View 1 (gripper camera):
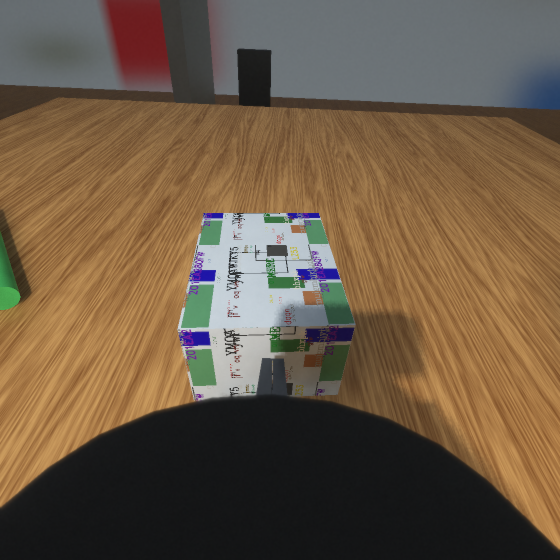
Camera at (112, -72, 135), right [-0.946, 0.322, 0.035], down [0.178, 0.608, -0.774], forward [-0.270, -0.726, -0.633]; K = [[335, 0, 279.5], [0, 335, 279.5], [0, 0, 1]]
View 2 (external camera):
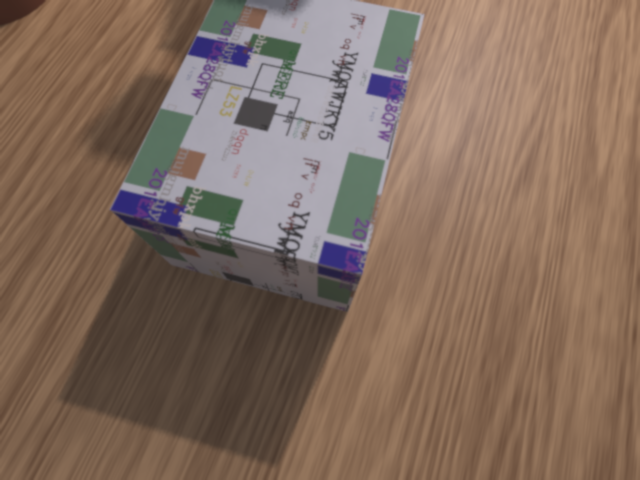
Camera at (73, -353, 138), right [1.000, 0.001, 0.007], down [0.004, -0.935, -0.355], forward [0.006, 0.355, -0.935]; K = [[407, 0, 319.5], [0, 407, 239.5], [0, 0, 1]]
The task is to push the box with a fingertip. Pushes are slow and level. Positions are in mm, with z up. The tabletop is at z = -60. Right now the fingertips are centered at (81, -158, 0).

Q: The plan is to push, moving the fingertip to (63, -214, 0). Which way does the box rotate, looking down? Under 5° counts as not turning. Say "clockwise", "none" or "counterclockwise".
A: none
